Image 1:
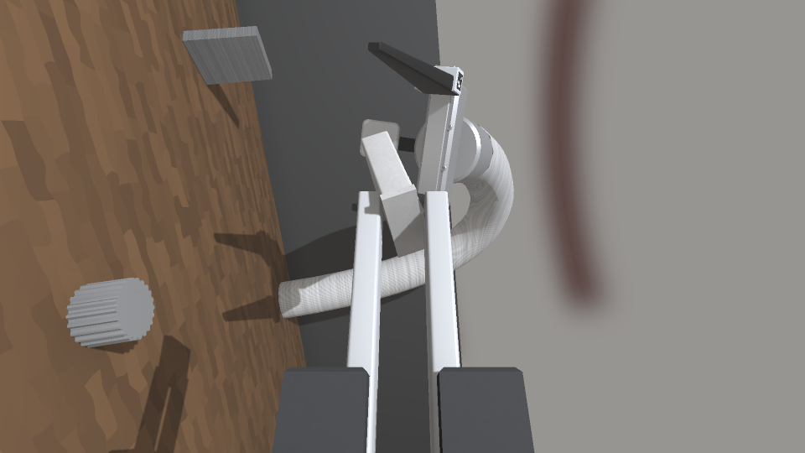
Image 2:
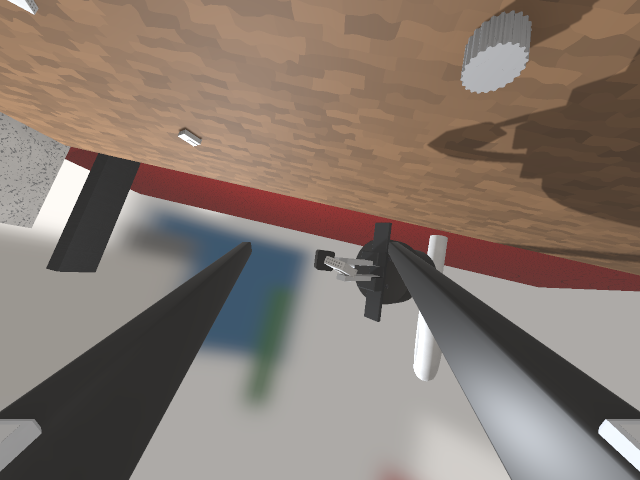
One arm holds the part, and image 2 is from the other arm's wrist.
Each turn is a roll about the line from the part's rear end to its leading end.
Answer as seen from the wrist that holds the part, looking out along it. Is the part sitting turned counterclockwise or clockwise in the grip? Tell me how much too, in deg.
9° counterclockwise
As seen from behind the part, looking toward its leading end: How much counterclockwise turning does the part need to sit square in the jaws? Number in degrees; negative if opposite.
-9
